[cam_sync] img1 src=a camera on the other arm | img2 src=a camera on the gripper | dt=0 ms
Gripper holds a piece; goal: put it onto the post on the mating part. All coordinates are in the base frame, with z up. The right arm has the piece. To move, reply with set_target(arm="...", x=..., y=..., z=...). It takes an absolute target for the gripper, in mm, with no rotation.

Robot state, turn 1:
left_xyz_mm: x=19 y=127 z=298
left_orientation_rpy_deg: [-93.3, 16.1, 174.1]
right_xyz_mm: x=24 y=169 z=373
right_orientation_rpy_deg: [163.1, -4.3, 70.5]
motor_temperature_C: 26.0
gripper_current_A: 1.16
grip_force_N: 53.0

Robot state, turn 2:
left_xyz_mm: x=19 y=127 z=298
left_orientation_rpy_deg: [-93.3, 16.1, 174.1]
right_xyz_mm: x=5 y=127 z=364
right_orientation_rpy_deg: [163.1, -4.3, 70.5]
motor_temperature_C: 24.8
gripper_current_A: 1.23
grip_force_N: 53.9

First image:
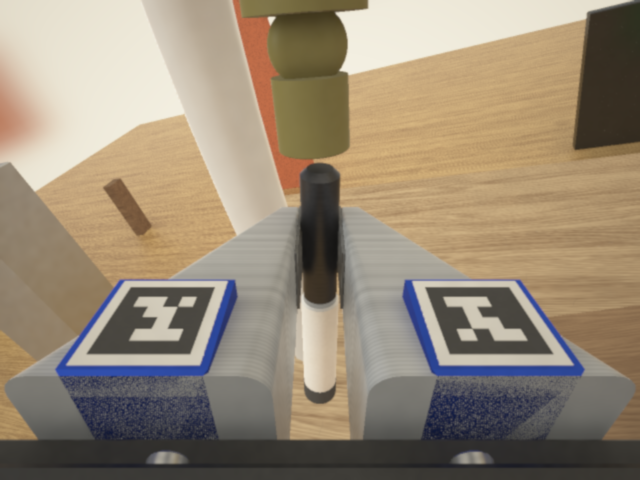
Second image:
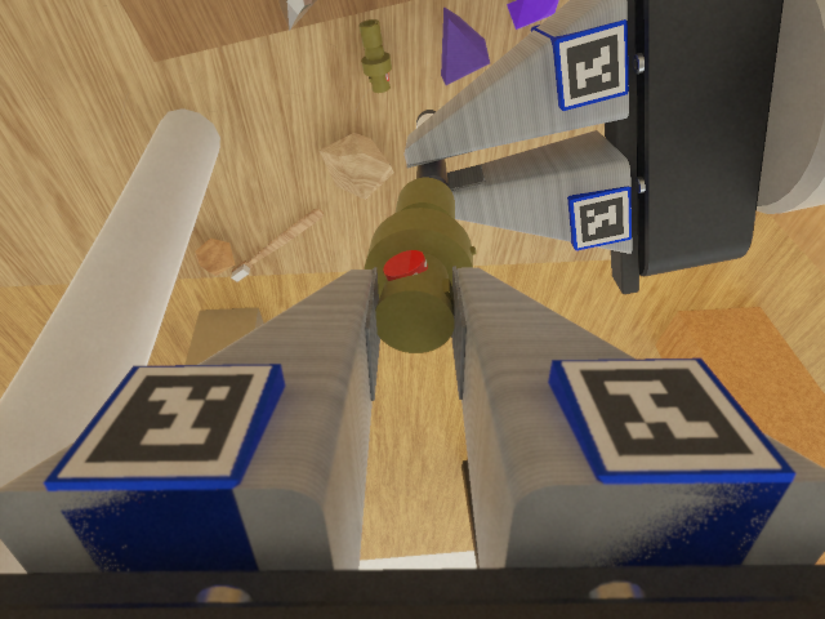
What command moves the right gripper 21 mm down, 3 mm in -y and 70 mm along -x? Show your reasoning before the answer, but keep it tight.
Now at x=5 y=127 z=364
Move by x=-70 y=-3 z=-21
x: 5 - 70 = -65
y: 127 - 3 = 124
z: 364 - 21 = 343
So: set_target(arm="right", x=-65, y=124, z=343)
